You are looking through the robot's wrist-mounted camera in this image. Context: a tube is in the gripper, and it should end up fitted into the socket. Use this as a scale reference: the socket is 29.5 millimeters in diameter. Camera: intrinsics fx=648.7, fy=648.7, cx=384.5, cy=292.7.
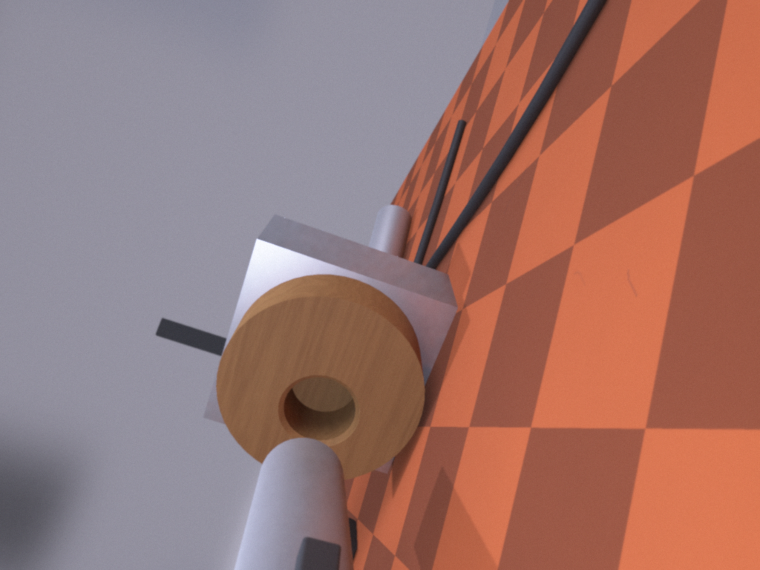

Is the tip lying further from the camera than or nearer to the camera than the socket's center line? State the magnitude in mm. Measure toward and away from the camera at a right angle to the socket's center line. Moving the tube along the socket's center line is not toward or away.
0.8 mm further
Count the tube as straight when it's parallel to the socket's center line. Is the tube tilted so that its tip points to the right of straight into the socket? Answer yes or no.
no
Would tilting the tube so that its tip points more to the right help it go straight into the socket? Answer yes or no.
yes
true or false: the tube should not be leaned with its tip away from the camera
true
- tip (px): [301, 478]
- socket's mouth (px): [319, 411]
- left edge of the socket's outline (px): [283, 405]
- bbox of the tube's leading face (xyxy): [259, 438, 343, 519]
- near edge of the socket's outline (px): [325, 380]
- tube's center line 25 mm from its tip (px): [299, 508]
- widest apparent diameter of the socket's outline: 72 px
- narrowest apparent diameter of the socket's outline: 63 px
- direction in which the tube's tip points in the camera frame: [-0.10, -0.07, 0.99]
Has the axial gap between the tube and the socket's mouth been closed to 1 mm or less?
no
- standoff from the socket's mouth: 44.3 mm
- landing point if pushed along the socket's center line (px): [315, 412]
